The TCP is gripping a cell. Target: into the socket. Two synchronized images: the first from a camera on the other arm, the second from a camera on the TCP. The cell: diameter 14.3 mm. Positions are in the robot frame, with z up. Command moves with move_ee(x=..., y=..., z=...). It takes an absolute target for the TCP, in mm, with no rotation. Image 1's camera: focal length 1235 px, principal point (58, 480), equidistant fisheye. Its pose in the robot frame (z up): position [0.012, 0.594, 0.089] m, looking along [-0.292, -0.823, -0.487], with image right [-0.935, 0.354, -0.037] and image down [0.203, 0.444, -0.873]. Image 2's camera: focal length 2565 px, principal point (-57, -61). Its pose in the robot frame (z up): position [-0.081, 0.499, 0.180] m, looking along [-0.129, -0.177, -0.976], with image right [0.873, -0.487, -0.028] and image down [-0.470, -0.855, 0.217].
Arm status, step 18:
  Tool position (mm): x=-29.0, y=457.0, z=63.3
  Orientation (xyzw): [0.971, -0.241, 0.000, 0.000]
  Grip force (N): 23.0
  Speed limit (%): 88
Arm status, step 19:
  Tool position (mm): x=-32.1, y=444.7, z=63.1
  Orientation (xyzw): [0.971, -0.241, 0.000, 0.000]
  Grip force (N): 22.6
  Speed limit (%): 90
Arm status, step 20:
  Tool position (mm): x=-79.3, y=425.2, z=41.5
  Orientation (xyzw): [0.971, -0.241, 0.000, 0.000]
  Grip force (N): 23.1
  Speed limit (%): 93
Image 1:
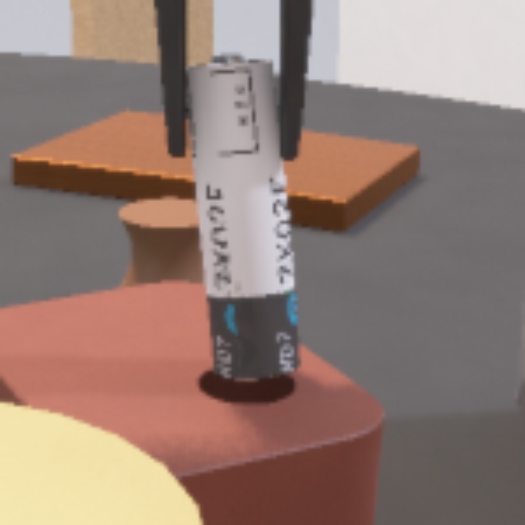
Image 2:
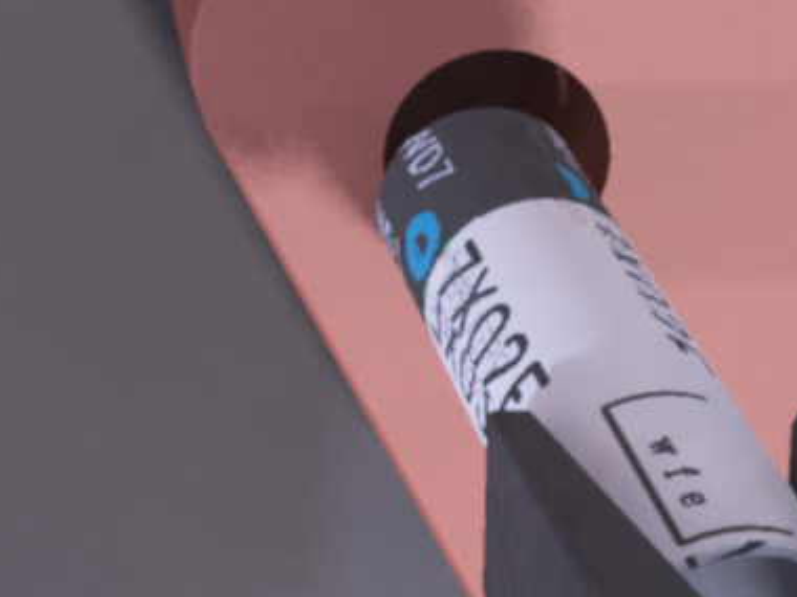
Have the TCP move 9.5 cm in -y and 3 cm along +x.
move_ee(x=-49.3, y=330.2, z=41.5)
